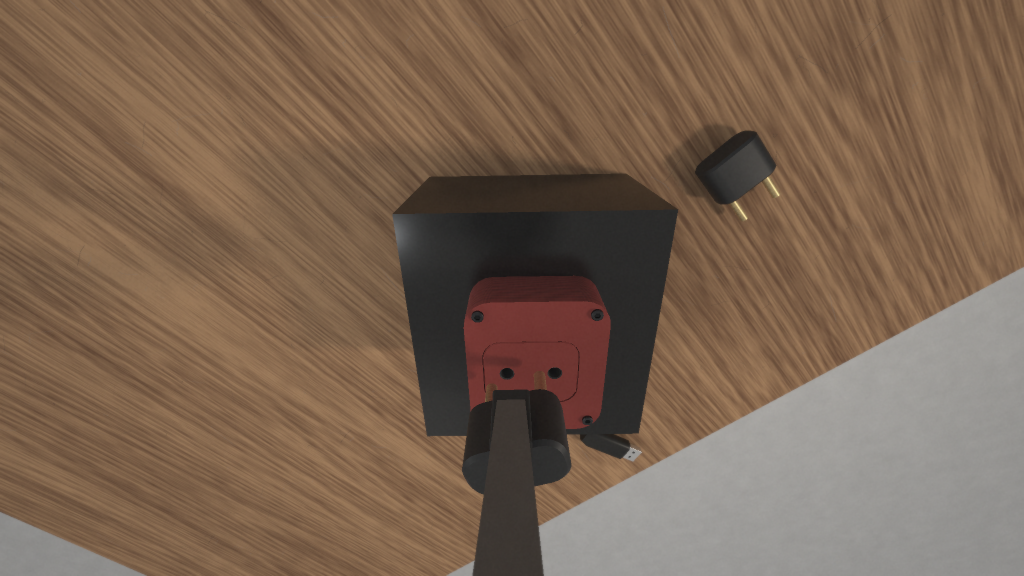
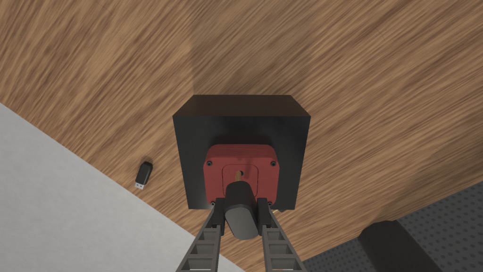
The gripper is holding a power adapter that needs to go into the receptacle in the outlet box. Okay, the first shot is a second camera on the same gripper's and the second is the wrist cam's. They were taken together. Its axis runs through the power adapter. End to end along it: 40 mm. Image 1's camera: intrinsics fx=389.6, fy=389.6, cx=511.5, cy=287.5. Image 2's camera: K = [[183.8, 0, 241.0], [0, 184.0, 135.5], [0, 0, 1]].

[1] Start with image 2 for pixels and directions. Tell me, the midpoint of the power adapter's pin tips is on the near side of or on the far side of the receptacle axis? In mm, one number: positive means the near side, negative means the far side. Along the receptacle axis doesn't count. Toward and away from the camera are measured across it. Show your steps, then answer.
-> Image 2: tip at x=242, y=181, receptacle at x=240, y=182
Image 1: tip at x=515, y=380, receptacle at x=530, y=373
Let g be the gap along the axis, d the offset away from image 2's camera, and s the offset to the right in image 2
s ≈ 1.5 mm
In image 2 it looks -0.7 mm out along the axis: 0.65 g + 0.76 d - 0.01 s = -0.7
In image 1 it looks -6.1 mm across the axis (right is positive): 1.0 d + 0.07 s = -6.1
Solving: g = 6.2 mm, d = -6.2 mm
Answer: 6.2

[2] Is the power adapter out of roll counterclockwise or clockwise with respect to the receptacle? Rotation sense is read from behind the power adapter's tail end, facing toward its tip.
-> Counterclockwise

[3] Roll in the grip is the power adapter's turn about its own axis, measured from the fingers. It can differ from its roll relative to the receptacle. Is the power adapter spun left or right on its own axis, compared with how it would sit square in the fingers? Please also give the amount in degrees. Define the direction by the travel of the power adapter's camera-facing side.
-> 17° left
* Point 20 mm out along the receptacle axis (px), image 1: x=533, y=410
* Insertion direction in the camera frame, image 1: [0.00, -0.45, 0.90]
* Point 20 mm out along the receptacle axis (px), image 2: x=239, y=200
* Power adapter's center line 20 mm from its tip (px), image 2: x=242, y=200
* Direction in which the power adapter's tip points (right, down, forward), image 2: [0.00, -0.44, 0.90]
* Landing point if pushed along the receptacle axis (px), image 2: x=242, y=176
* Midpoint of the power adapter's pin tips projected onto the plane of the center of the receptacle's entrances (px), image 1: x=515, y=370
